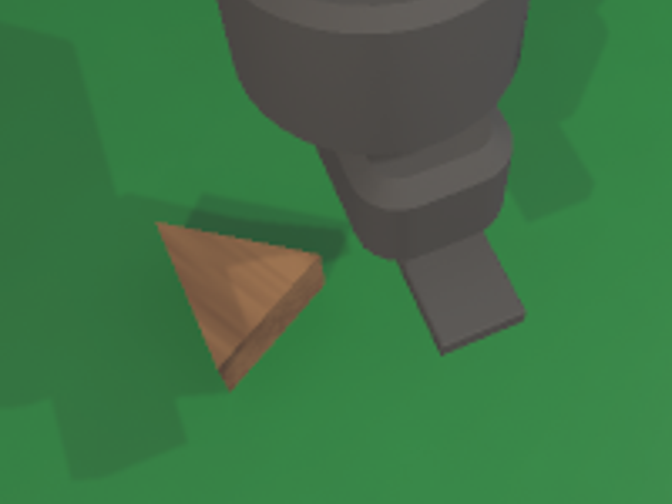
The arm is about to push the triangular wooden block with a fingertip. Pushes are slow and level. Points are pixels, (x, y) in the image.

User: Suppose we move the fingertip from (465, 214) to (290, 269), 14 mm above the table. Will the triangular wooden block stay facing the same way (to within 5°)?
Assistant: Yes
